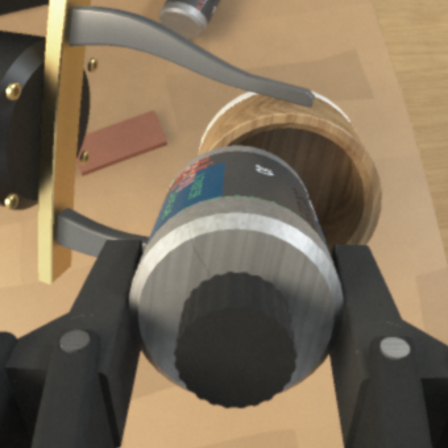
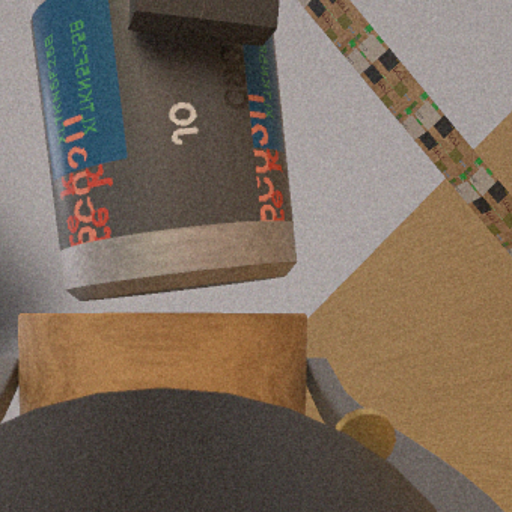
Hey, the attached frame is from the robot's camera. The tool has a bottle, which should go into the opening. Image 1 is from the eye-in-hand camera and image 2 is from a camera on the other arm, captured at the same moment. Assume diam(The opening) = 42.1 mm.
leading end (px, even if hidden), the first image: [237, 215]
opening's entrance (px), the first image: [287, 206]
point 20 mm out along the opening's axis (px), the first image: [292, 243]
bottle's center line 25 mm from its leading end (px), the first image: [236, 253]
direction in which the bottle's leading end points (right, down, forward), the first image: [0.00, -0.47, 0.88]
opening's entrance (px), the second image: [162, 313]
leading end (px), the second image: [182, 289]
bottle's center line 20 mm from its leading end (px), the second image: [167, 164]
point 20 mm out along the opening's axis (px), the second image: [162, 200]
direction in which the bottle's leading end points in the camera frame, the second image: [0.12, 0.99, 0.09]
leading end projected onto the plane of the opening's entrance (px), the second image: [182, 313]
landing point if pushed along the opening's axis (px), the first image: [237, 208]

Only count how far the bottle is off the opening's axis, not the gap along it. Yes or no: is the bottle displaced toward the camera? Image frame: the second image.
Yes

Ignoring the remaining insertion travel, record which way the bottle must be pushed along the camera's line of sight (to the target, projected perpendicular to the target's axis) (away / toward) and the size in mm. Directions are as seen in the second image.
Away, 13 mm

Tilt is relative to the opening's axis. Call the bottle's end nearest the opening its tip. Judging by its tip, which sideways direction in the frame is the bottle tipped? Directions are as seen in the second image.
Right

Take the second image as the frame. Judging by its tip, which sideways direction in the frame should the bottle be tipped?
Left

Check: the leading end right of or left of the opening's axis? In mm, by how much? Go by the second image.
3 mm right

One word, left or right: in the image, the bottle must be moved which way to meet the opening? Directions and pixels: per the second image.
left
